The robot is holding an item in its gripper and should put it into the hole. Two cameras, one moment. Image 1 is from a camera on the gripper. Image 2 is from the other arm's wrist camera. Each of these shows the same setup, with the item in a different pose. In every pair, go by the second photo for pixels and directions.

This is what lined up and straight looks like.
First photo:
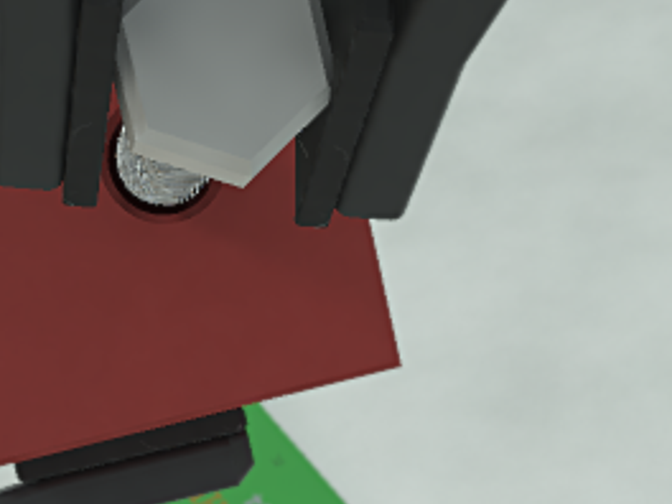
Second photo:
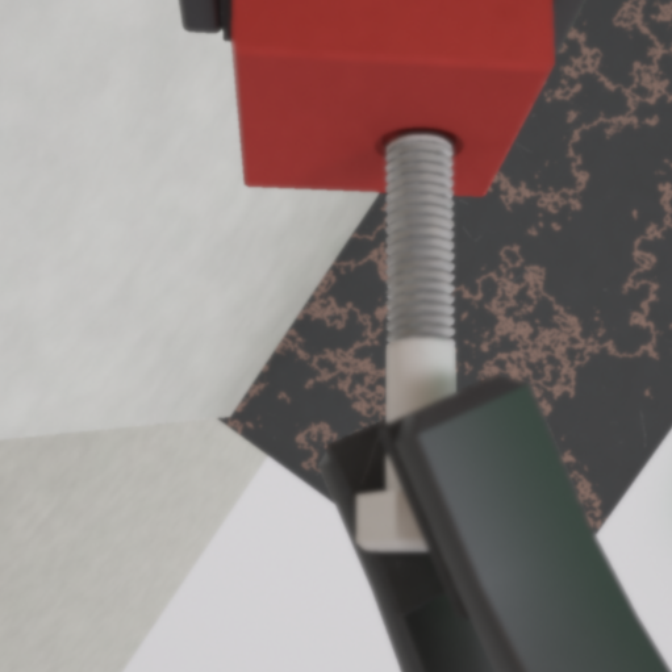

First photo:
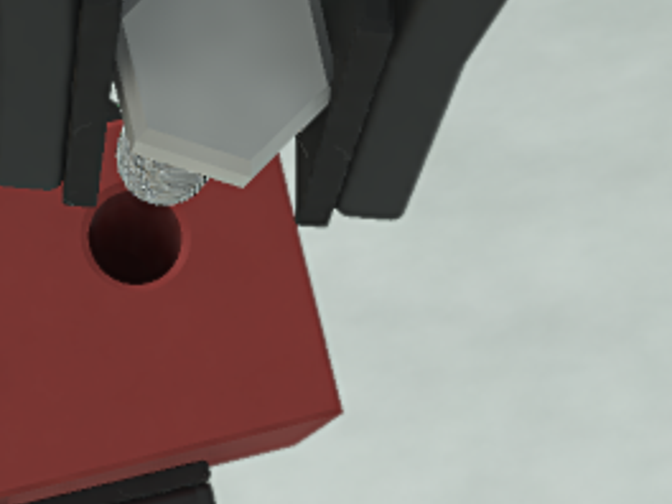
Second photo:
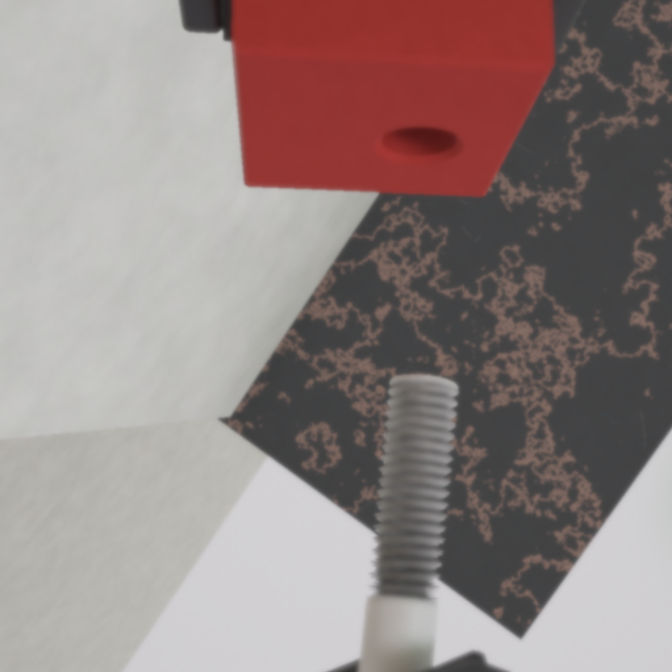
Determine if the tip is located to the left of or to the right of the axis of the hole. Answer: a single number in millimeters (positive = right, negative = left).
0.3
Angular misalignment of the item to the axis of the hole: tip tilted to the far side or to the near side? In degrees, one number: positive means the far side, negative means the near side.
3
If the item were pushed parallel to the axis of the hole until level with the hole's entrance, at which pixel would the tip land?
(422, 146)

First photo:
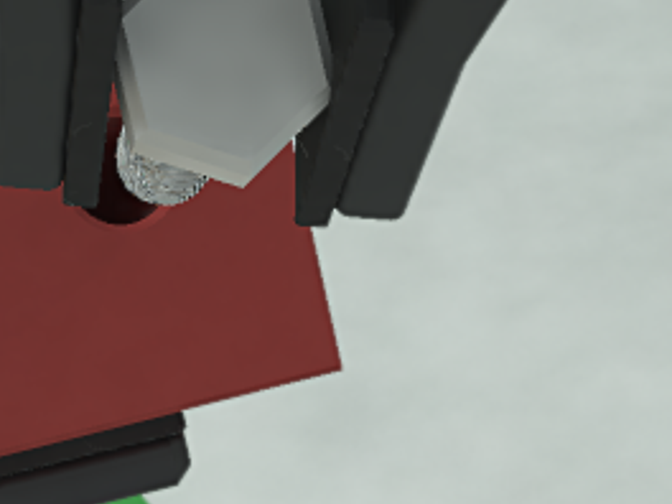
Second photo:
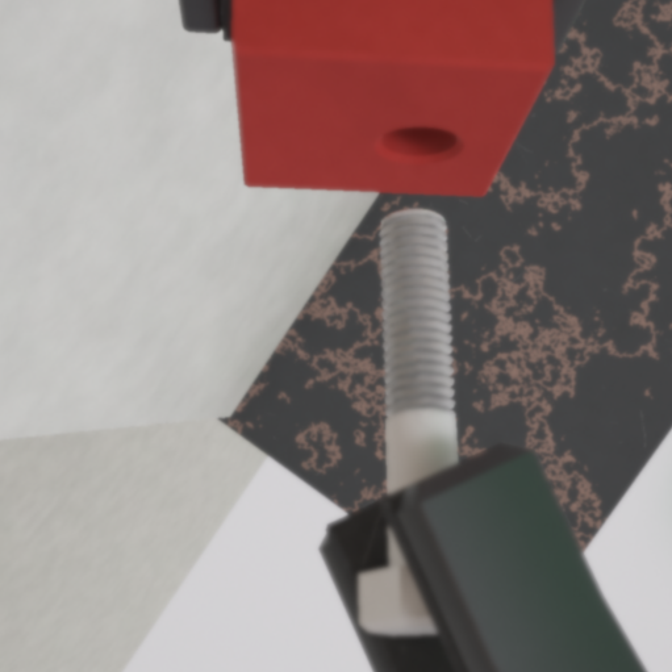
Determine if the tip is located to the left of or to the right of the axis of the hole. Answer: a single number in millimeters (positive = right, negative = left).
-0.8
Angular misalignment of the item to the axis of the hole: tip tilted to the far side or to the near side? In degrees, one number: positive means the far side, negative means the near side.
7
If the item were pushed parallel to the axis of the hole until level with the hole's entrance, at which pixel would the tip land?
(412, 152)
